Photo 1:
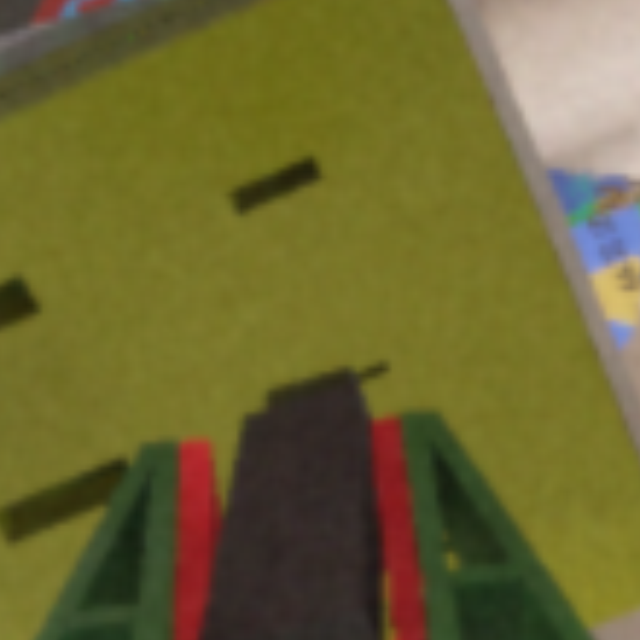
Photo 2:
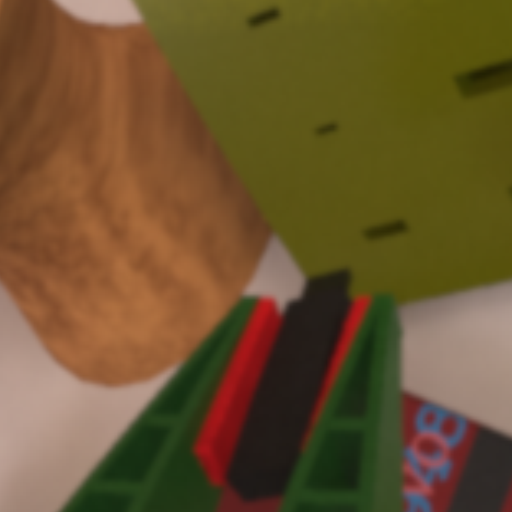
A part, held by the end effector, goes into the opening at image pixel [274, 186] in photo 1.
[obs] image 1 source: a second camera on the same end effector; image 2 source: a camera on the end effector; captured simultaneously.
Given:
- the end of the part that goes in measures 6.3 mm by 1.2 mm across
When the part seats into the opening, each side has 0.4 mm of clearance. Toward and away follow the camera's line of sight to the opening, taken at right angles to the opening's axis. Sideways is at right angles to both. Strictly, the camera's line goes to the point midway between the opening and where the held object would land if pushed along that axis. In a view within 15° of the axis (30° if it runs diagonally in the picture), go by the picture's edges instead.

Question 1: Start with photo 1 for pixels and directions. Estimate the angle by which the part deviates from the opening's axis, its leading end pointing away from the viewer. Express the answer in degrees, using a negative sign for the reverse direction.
+1
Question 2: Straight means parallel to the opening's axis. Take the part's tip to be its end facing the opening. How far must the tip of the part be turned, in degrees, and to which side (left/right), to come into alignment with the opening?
7 degrees, left
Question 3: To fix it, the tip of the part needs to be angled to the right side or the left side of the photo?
It needs to be angled to the left side.
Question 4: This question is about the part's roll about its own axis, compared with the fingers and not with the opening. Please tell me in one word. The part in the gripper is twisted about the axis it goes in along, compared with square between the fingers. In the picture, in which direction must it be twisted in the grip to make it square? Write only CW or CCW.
CW
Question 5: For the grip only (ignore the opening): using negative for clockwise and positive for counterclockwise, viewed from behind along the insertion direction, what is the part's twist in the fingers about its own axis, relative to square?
13°
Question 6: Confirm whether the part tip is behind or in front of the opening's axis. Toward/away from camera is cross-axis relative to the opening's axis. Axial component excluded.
Behind
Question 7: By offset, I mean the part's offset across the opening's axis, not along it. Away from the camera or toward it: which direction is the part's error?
Away from the camera.
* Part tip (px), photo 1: (312, 384)
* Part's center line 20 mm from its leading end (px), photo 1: (300, 538)
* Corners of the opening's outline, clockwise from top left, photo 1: (225, 193), (312, 155), (324, 178), (237, 216)
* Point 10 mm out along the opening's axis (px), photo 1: (284, 241)
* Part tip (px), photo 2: (329, 276)
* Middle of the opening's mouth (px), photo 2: (385, 230)
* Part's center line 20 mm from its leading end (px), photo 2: (296, 393)
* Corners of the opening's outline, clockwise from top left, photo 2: (361, 230), (403, 219), (409, 230), (367, 241)
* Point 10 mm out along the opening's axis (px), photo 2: (364, 276)
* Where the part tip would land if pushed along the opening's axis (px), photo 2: (372, 189)
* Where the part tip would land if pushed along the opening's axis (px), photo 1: (292, 269)
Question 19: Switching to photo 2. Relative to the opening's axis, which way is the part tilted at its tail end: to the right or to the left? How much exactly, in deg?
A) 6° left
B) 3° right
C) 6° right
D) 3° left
C
